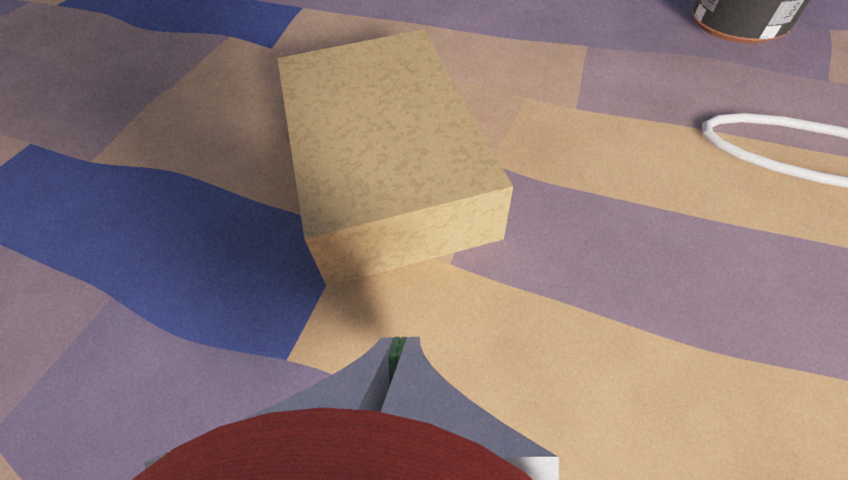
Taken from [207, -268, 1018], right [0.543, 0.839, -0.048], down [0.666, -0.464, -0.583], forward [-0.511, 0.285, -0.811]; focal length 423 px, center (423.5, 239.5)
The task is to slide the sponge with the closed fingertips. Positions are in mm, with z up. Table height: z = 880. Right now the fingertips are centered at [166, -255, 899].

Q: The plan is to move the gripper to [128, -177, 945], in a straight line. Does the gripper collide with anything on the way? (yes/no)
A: no

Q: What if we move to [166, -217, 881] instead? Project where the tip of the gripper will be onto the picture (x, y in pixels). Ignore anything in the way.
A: [500, 322]

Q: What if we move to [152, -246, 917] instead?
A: [397, 283]
